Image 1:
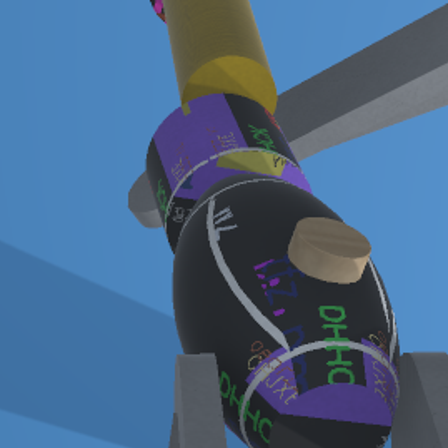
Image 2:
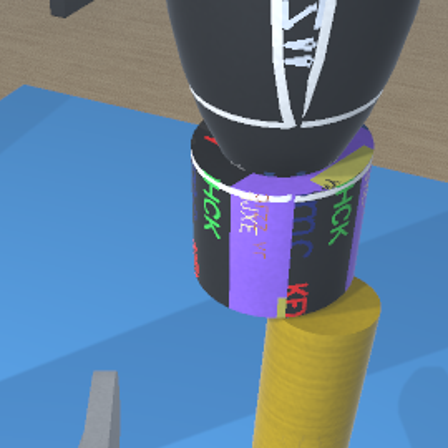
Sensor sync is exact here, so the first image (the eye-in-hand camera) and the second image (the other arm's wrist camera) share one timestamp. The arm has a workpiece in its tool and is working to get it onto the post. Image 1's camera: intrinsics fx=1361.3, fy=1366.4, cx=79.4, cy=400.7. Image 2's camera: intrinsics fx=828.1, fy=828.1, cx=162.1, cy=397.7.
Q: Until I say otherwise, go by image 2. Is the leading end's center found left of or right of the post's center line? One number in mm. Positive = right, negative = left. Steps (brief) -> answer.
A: Leading end at (273,264), post at (325,300)
Gap along the axis ≈ 1.2 mm
Pushed straight on, it lands at (272,271)
Its miss has a component of 56.2 px left
Scale that way ≈ 6.88 px/mm
Offset = 56.2 / 6.88 = 8.2 mm
Answer: -8.2
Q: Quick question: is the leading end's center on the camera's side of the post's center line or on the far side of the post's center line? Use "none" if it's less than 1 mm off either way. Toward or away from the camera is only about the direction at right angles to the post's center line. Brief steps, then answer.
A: Image 2: leading end at (273,264), post at (325,300)
Image 1: leading end at (214,157), post at (229,101)
Let g be the gap along the axis, d the offset away from image 2's camera, and s the offset to the right in image 2
s ≈ -8.2 mm
In image 2 it looks 4.1 mm out along the axis: 0.81 g + 0.59 d + 0.02 s = 4.1
In image 1 it looks -4.6 mm across the axis (right is positive): -0.99 d - 0.11 s = -4.6
Solving: g = 1.2 mm, d = 5.6 mm
Answer: far side
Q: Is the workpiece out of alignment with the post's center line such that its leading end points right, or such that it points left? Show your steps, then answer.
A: Leading end at (273,264)
30 mm back along its center line: (286,72)
If it were straight, that would be at (297,63)
The difference has a component of 9.4 px left
At about 8.19 px/mm, that's 9.4 / 8.19 = 1.1 mm
Its back end leans asin(1.1 / 30) = 2° that way, so its leading end points right
Answer: right
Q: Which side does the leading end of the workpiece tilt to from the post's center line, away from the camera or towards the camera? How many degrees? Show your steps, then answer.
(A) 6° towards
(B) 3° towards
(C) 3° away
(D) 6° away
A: If it were straight, the workpiece would be seen about 56° from end-on
It's seen about 50° from end-on
Its back end leans 56 - 50 = 6° towards the camera, so its leading end points away from the camera
Answer: D
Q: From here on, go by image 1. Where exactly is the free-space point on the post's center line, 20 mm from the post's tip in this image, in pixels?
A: (243,158)
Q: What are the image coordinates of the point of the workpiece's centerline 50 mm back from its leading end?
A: (285,325)
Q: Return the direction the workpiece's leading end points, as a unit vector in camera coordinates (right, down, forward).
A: [-0.12, -0.61, 0.78]
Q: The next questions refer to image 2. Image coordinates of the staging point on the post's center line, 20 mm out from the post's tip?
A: (347,174)
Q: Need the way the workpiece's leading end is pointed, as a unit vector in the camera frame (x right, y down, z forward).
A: [0.05, 0.66, 0.75]
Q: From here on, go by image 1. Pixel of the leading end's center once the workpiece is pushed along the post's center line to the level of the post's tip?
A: (214,154)
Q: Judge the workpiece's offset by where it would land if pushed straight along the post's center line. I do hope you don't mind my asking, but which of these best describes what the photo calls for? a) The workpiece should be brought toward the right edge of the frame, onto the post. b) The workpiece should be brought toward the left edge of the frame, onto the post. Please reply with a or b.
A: a
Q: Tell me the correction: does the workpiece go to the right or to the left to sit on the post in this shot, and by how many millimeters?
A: To the right, 4.4 millimeters
